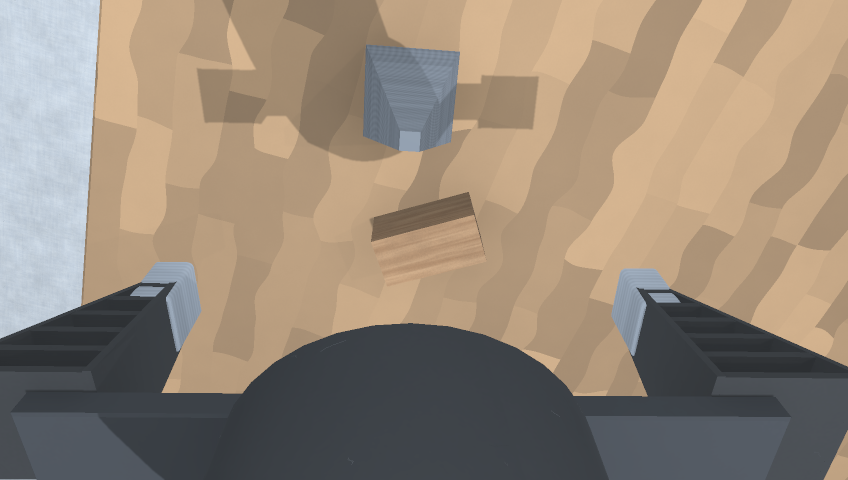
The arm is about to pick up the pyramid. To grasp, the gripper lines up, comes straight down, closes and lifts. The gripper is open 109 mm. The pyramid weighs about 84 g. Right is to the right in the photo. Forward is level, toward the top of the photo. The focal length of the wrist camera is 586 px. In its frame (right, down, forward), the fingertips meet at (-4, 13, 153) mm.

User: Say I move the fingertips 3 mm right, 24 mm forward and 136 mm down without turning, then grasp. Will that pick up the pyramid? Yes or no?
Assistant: No

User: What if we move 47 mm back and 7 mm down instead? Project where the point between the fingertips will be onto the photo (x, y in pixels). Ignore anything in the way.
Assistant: (410, 409)

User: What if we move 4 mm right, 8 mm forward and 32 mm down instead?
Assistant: (422, 212)

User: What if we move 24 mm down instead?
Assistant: (409, 247)

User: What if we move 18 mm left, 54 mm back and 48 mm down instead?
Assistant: (362, 345)

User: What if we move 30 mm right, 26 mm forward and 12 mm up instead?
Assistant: (538, 218)

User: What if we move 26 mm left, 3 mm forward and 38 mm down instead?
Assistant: (326, 220)

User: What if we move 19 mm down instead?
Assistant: (409, 255)
